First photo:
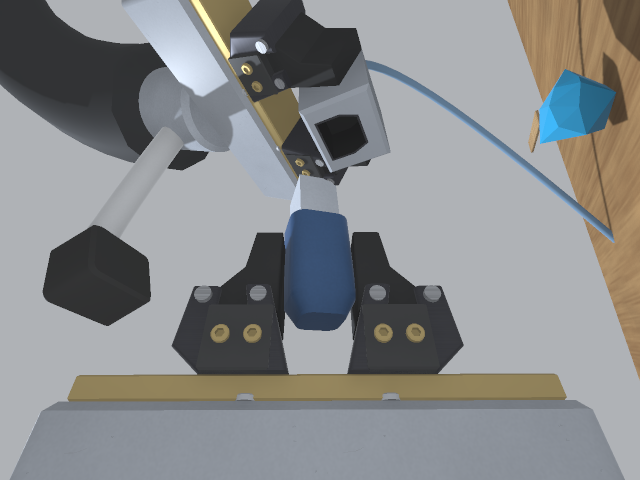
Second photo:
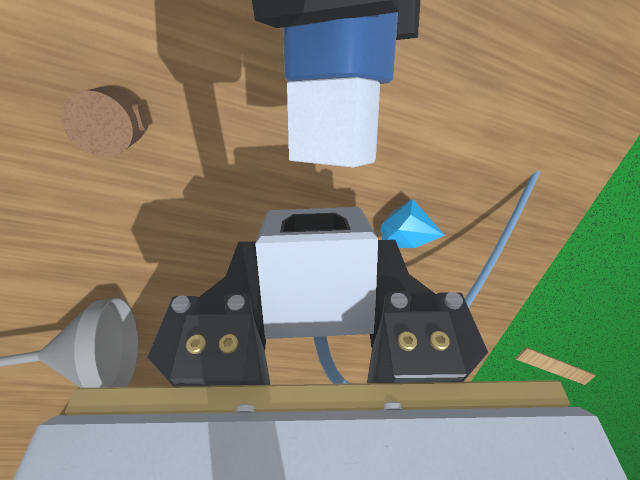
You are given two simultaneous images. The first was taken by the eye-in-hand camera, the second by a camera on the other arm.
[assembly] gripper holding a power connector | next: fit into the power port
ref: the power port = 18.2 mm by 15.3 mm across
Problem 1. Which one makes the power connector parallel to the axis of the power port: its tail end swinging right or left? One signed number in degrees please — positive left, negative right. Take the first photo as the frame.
2
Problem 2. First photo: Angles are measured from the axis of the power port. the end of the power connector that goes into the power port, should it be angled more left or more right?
right
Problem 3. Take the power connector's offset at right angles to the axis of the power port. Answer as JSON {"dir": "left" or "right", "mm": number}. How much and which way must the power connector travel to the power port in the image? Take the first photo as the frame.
{"dir": "right", "mm": 13.4}
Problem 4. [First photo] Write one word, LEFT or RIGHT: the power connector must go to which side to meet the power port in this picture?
RIGHT
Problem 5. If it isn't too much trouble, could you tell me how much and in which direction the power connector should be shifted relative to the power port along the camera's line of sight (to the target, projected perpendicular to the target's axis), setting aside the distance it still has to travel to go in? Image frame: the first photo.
10.6 mm toward the camera
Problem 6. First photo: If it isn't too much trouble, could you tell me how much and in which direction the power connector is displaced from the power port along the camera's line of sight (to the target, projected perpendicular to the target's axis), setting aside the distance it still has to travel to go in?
10.6 mm away from the camera
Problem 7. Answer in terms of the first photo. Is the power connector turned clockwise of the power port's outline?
Yes.
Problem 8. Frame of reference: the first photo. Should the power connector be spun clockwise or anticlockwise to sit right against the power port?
anticlockwise
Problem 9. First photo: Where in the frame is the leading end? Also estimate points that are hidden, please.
(313,193)
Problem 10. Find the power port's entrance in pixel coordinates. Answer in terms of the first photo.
(343,136)
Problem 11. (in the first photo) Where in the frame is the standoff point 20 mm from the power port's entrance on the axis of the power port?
(347,169)
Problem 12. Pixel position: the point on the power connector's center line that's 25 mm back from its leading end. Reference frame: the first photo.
(316,245)
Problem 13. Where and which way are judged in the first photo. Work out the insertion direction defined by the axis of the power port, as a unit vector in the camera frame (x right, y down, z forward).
[-0.02, -0.79, 0.61]
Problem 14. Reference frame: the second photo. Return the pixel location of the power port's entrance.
(314,221)
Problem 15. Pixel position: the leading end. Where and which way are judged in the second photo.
(337,160)
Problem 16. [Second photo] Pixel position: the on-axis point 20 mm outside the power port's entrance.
(312,154)
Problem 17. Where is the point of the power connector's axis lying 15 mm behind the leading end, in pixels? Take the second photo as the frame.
(339,92)
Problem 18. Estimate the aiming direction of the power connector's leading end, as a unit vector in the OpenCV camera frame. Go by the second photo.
[0.00, 0.94, 0.34]
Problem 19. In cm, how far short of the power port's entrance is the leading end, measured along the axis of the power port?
2.05 cm
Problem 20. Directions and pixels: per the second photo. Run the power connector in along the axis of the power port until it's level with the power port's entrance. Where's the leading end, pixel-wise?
(338,240)
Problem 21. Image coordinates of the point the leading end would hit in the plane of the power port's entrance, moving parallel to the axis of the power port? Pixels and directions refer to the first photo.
(312,159)
